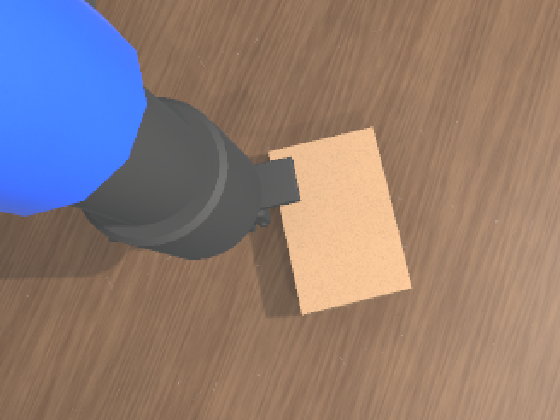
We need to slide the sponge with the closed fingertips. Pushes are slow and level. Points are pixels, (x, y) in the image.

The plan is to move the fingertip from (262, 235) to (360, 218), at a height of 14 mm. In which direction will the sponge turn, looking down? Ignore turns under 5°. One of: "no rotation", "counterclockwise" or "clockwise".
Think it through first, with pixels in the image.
In the image, it goes mostly right.
The center of mass is at (341, 222).
The push's line passes through the center of mass.
Pushing right, through the center of mass, slides it with almost no turn.
Answer: no rotation
